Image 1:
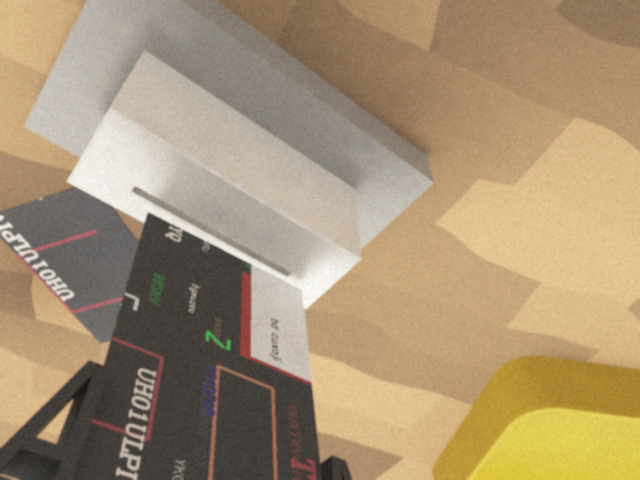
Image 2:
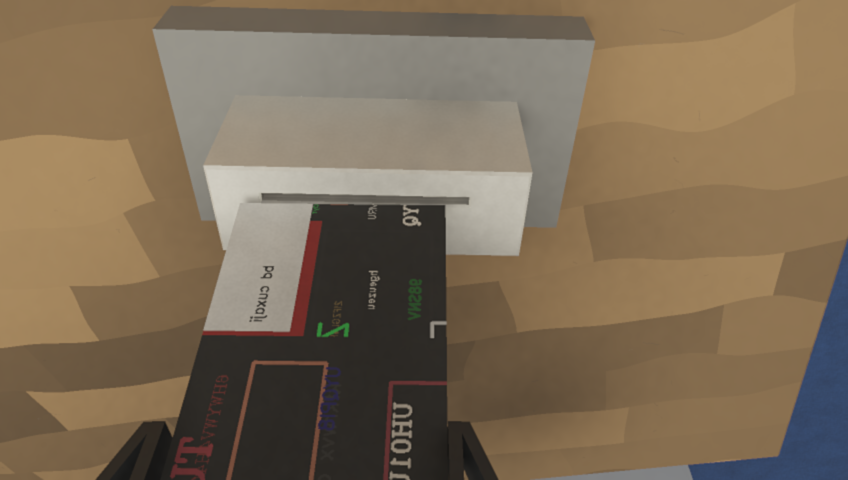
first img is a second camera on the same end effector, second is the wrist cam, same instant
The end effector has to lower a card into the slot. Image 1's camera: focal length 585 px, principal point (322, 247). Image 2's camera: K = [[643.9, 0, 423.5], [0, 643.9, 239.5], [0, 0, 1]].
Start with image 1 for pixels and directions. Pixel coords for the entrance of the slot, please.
(216, 235)
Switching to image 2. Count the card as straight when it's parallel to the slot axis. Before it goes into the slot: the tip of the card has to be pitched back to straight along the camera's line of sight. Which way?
Away from the lens
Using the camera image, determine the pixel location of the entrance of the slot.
(365, 200)
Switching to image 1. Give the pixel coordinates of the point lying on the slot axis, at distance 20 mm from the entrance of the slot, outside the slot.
(206, 281)
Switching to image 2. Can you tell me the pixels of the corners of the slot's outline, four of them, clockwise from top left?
(260, 194), (469, 198), (468, 206), (261, 201)
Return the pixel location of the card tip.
(342, 204)
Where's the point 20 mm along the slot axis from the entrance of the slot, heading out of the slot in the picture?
(359, 249)
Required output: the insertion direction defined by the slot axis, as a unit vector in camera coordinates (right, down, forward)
[0.00, -0.65, 0.76]
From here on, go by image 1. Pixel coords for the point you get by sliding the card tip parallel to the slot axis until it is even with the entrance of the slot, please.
(230, 246)
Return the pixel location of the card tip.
(229, 253)
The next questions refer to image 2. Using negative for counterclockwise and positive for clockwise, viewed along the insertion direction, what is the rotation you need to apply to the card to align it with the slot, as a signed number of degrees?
+2°
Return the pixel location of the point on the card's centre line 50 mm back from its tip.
(319, 373)
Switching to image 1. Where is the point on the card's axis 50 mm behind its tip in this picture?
(221, 376)
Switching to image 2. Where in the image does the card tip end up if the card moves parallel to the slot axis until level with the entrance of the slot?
(344, 197)
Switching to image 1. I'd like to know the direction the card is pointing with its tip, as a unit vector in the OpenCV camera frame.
[-0.09, -0.57, 0.81]
